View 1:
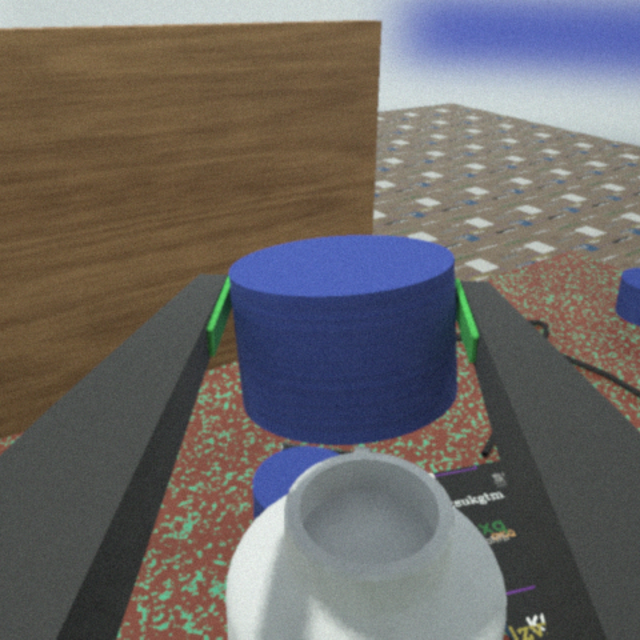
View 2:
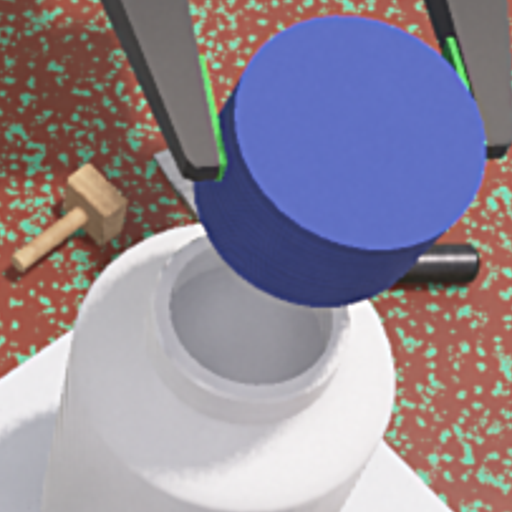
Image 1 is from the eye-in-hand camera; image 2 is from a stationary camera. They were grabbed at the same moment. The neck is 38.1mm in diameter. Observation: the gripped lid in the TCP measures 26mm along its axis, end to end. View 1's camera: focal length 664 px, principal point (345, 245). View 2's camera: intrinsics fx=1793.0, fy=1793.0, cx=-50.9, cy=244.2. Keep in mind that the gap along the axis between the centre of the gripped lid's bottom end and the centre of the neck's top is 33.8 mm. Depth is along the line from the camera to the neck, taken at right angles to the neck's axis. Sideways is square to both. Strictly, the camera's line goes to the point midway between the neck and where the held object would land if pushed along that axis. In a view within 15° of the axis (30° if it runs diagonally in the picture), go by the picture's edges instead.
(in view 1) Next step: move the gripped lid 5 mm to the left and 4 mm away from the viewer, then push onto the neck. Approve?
Not yet. That move goes the wrong way. Tilt the gripped lid's top 5° to the right and 8° toward the viewer, pivoting on its lower end. Shift the gripped lid 5 mm to the right and 4 mm away from the viewer. Then guide it straight on.
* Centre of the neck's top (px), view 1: (369, 506)
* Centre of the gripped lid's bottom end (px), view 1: (350, 389)
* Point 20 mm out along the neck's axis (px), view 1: (372, 433)
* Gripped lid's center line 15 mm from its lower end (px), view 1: (345, 318)
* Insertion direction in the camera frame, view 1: [-0.02, 0.92, 0.38]
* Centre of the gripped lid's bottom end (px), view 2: (309, 196)
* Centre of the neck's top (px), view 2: (251, 311)
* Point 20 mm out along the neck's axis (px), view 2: (270, 258)
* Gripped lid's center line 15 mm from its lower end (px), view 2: (337, 159)
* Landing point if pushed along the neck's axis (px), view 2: (273, 290)
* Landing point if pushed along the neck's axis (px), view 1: (345, 520)
